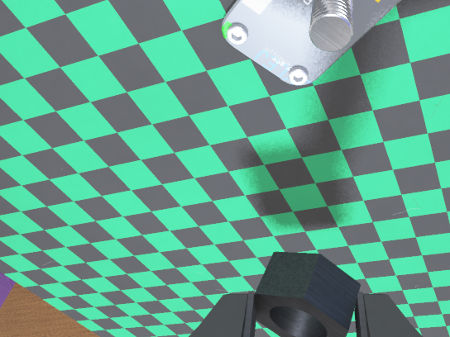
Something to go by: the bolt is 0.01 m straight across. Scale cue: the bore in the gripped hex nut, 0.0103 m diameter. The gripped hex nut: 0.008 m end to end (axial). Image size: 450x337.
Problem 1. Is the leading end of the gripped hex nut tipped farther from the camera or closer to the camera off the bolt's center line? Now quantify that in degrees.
farther, 2°
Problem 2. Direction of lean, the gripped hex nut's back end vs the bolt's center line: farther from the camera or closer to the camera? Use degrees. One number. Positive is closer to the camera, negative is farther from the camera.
2
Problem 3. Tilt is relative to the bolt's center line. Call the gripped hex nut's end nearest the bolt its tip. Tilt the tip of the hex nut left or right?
Left
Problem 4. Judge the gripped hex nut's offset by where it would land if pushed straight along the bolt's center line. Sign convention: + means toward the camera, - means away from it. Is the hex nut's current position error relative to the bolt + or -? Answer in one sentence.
The error is -.
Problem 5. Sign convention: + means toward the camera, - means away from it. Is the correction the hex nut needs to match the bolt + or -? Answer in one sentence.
The correction is +.
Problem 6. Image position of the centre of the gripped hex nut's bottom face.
x=313, y=279
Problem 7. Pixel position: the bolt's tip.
x=330, y=34
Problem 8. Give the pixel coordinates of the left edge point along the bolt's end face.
x=309, y=32
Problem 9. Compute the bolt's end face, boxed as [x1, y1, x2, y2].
[309, 14, 352, 52]
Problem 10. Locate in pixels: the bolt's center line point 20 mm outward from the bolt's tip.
x=327, y=90
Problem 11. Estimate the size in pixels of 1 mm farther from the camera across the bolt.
3.9
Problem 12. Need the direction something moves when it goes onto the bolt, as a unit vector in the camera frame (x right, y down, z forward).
[0.07, -0.67, 0.74]
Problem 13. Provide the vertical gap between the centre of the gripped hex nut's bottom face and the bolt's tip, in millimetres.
46 mm
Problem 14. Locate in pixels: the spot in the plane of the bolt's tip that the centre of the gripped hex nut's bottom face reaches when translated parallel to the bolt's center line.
x=324, y=112
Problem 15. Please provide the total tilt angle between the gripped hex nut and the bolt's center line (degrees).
15°
